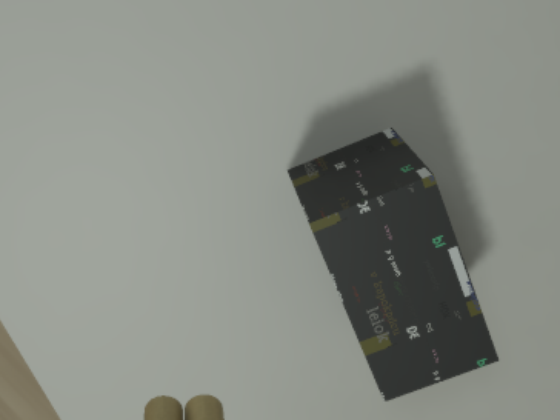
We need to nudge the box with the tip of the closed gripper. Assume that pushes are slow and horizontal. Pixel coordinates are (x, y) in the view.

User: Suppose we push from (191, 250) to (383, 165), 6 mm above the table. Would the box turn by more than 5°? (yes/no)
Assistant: yes
